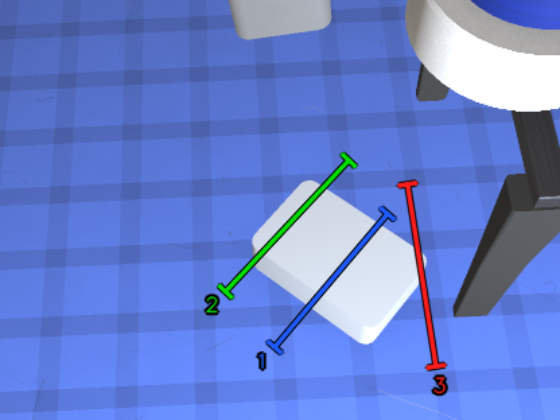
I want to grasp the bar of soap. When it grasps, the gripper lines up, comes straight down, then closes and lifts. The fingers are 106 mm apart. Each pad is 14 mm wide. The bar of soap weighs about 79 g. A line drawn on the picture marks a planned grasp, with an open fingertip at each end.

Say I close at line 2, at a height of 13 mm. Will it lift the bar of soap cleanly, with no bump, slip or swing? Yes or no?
Yes
